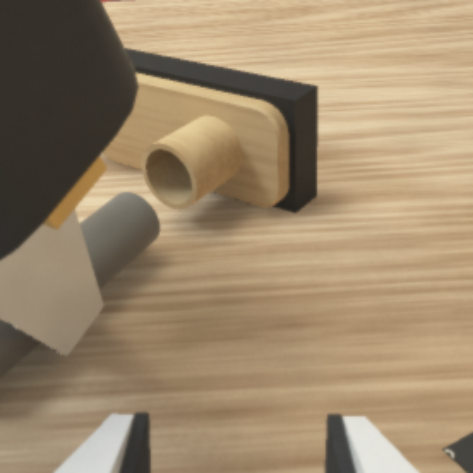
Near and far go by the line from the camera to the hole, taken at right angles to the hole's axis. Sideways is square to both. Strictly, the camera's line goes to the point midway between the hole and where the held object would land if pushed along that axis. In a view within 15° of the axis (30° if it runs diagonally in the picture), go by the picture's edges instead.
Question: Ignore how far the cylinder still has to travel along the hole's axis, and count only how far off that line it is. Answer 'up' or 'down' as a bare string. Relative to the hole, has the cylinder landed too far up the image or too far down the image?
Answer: down
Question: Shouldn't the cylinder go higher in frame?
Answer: Yes
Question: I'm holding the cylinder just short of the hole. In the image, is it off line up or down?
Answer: down
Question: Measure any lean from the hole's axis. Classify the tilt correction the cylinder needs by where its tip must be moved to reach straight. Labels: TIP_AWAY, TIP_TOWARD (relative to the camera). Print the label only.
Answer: TIP_TOWARD
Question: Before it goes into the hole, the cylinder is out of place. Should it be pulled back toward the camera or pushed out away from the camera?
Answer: Pulled back
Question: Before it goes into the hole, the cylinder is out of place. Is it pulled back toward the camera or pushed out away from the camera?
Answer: Pushed out
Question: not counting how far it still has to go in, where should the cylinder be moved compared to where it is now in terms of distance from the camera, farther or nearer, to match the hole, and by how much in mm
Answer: nearer, 7 mm
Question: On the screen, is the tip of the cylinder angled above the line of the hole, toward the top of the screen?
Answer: Yes
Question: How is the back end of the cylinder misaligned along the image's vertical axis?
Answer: Tilted down
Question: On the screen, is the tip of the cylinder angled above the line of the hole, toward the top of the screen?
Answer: Yes
